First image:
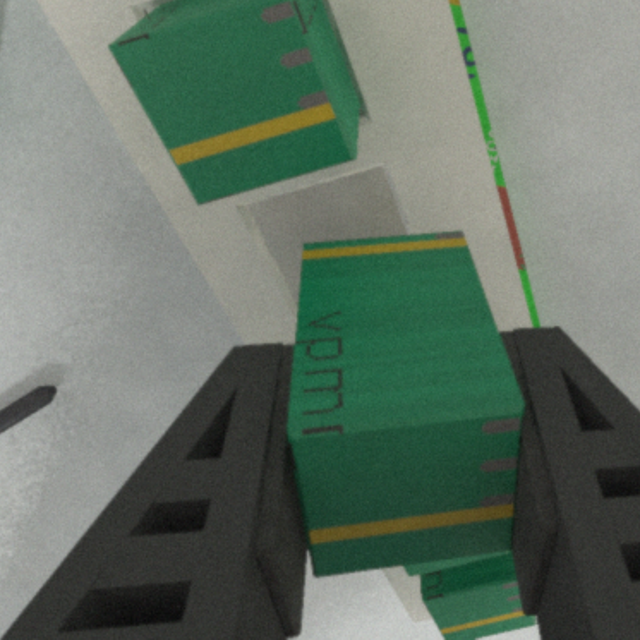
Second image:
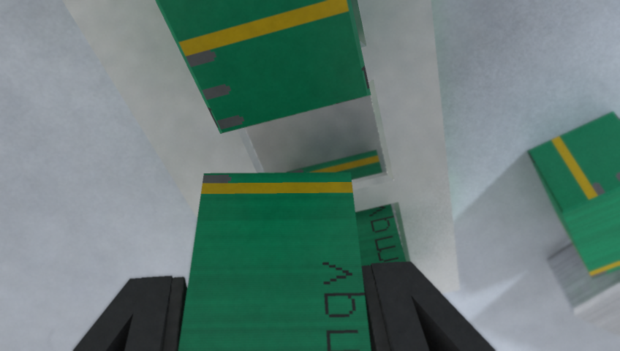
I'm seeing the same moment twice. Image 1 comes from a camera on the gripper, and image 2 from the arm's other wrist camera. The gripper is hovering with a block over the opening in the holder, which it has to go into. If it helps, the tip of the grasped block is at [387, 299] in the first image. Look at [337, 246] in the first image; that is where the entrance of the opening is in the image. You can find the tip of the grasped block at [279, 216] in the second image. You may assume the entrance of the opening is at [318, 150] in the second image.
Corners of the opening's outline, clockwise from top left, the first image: [243, 208], [382, 168], [423, 280], [299, 314]
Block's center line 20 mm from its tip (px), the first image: [401, 412]
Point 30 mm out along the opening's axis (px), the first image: [324, 399]
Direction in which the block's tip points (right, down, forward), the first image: [-0.14, -0.48, 0.86]
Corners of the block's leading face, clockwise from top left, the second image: [208, 173], [346, 172], [338, 252], [221, 253]
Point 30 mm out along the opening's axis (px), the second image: [342, 307]
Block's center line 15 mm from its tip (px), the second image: [278, 307]
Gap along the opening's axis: 13.7 mm
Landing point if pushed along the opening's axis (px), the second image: [275, 154]
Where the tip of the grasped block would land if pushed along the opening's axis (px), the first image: [386, 242]
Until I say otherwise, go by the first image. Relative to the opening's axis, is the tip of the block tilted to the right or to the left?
Left
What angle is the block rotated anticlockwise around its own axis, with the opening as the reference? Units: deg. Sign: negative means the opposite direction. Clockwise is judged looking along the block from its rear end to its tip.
-15
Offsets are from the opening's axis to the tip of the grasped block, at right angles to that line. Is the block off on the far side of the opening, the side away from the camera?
No
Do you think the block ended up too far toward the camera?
Yes
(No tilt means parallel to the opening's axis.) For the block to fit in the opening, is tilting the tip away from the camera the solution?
No
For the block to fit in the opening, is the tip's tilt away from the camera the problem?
Yes
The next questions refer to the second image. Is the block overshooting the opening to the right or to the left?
left
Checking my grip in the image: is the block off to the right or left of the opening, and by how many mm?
Left, 7.2 mm
